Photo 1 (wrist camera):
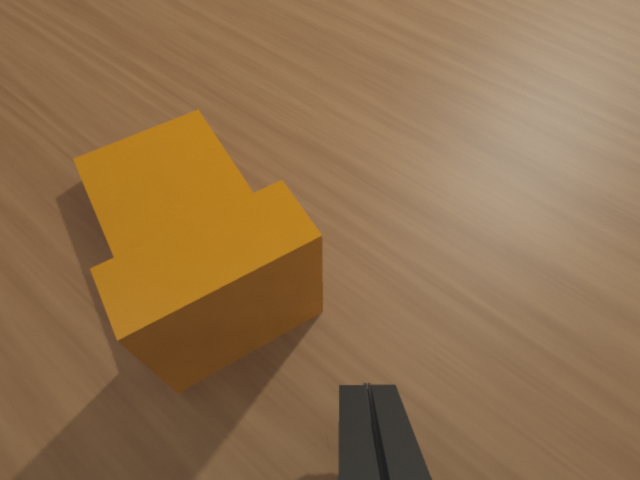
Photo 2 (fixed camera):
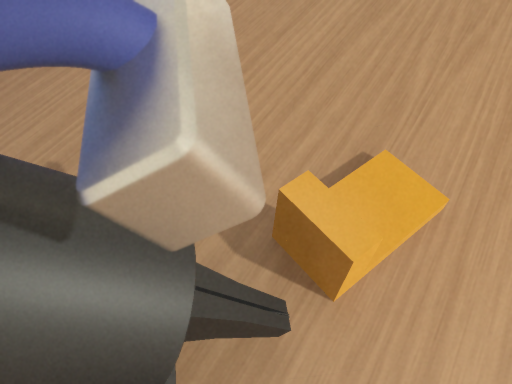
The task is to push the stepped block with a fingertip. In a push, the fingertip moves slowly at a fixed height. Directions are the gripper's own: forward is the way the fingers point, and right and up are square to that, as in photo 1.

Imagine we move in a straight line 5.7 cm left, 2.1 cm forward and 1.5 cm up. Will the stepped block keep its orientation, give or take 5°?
No

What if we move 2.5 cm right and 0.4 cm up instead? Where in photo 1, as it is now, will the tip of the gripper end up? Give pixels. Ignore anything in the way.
[472, 381]

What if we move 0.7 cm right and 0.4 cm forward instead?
[392, 384]
